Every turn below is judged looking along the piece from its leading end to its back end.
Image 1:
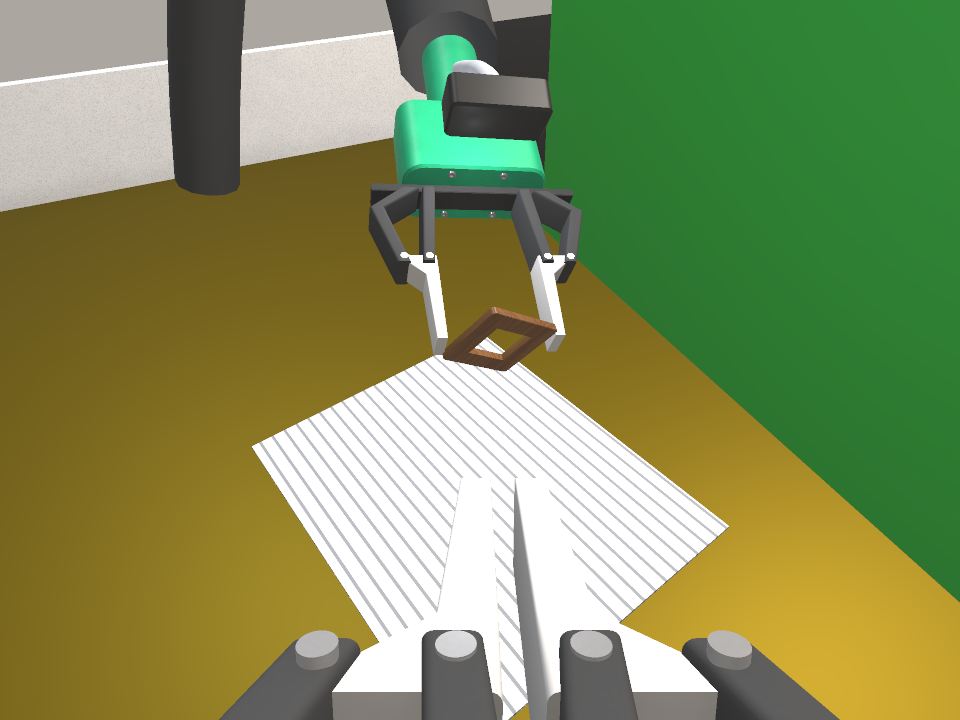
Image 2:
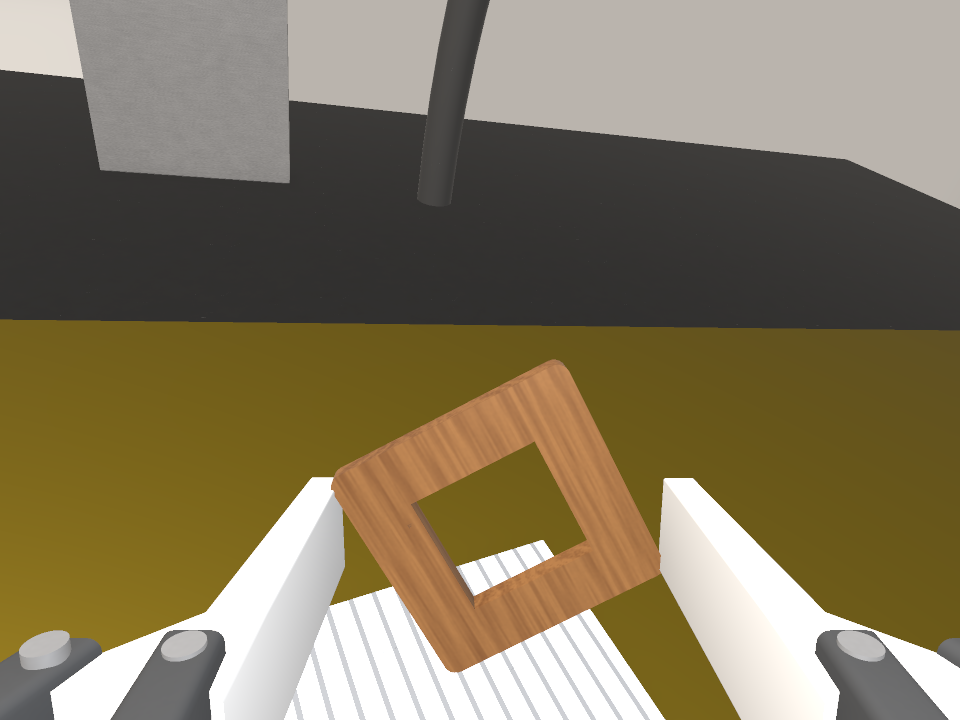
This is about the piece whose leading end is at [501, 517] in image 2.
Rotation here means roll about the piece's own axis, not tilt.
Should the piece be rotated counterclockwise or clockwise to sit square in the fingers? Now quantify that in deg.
28° counterclockwise
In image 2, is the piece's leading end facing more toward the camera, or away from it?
Away
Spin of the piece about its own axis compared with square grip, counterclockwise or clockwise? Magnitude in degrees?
28° clockwise
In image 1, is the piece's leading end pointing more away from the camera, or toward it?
Toward
